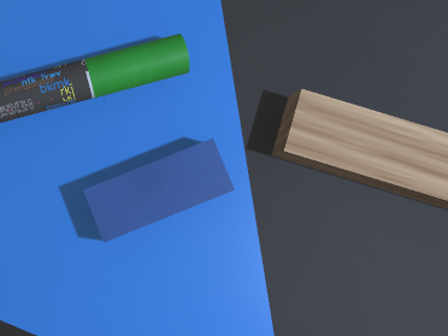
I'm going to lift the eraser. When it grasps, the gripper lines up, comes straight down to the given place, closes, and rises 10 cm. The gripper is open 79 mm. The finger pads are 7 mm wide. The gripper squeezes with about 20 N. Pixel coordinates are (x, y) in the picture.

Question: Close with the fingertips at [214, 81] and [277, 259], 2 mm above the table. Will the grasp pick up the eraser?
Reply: No.
